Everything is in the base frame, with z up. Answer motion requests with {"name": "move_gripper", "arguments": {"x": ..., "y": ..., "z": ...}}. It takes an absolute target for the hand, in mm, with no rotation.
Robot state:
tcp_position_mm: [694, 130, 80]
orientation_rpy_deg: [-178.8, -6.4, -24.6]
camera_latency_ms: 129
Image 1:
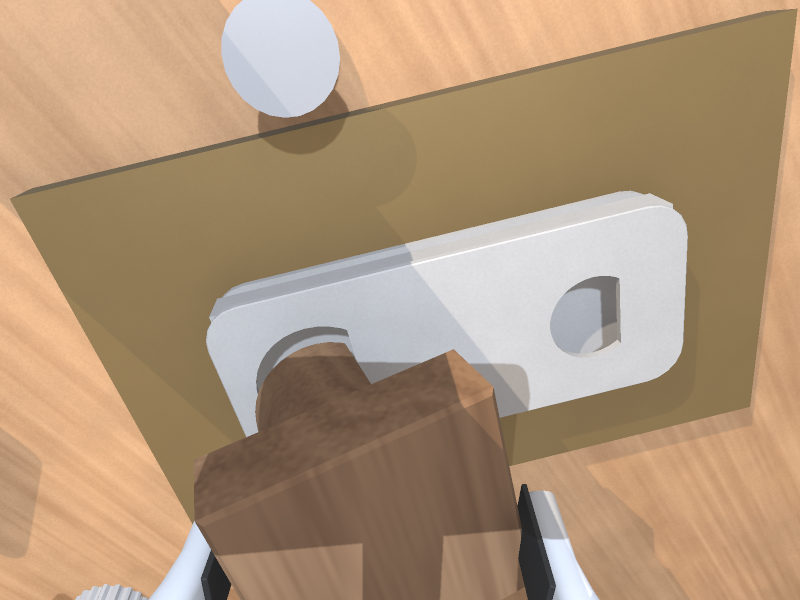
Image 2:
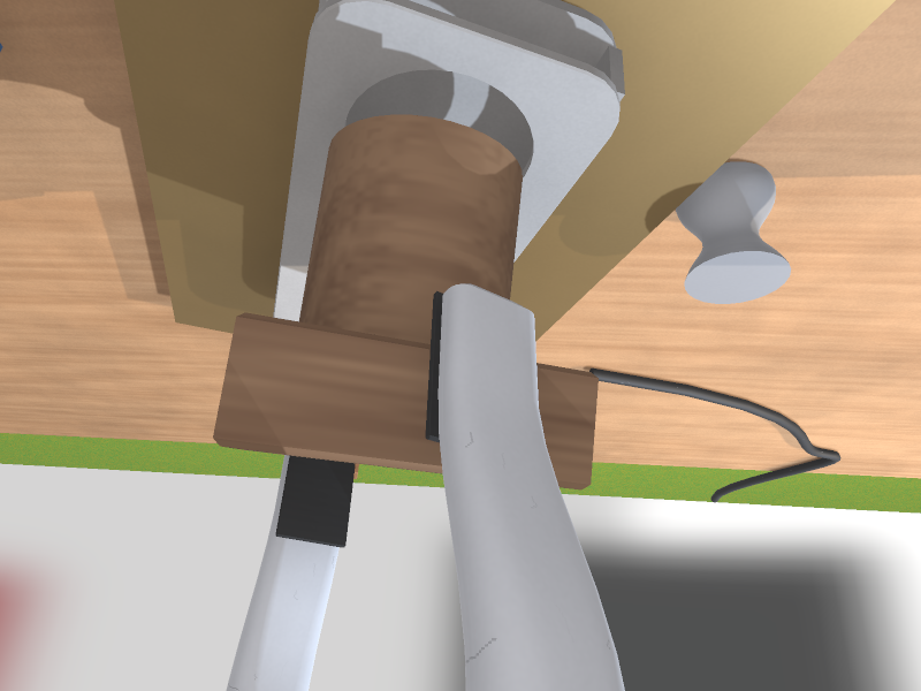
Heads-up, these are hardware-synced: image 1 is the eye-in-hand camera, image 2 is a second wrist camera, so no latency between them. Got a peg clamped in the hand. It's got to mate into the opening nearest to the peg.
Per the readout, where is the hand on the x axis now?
694 mm
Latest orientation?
[-178.8, -6.4, -24.6]
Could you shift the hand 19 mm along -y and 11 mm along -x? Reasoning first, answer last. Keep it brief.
Now at [694, 130, 80]
Move by [-11, -19, 0]
x: 694 - 11 = 683
y: 130 - 19 = 111
z: 80 + 0 = 80
Final answer: {"name": "move_gripper", "arguments": {"x": 683, "y": 111, "z": 80}}
